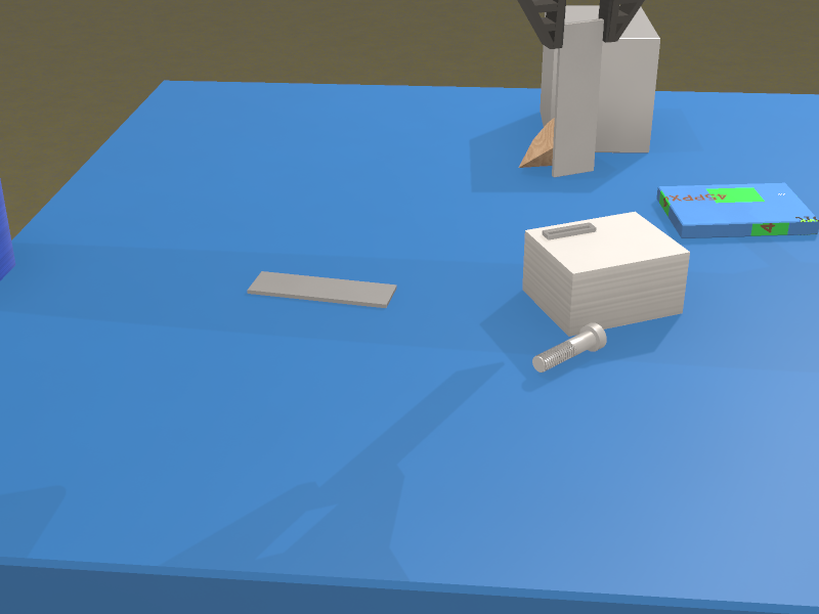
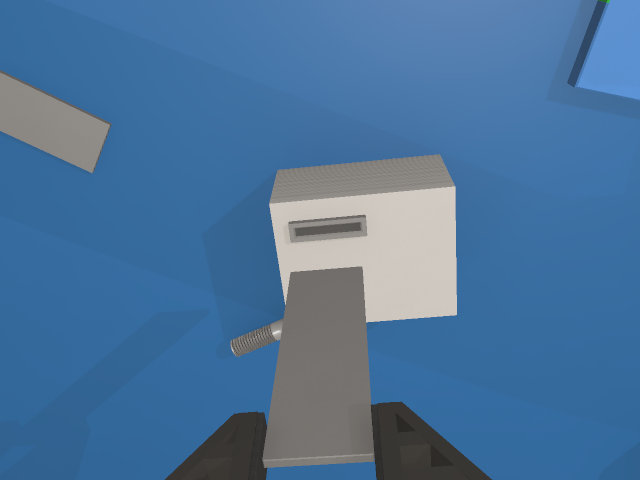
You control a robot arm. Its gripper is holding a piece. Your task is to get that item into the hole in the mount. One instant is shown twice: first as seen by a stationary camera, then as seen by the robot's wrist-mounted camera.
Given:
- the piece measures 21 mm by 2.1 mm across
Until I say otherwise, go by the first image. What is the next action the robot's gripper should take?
It's lined up and straight, so slide it straight in.
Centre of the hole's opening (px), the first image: (569, 229)
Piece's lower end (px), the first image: (572, 173)
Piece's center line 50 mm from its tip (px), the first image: (578, 69)
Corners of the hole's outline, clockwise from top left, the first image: (547, 231), (588, 224), (591, 226), (550, 233)
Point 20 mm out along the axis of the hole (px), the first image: (571, 190)
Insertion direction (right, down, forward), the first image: [0.01, 0.88, 0.48]
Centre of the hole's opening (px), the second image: (327, 230)
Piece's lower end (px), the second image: (326, 271)
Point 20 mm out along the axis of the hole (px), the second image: (327, 258)
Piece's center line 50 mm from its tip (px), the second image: (321, 385)
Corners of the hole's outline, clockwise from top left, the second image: (294, 229), (360, 223), (361, 231), (295, 237)
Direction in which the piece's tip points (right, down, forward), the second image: [0.03, -0.45, 0.89]
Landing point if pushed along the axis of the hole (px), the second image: (327, 229)
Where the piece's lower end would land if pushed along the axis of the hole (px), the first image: (569, 229)
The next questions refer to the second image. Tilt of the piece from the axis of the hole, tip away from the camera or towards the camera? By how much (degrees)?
Towards, 0.3 deg
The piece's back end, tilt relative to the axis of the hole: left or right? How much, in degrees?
Left, 0.6 deg
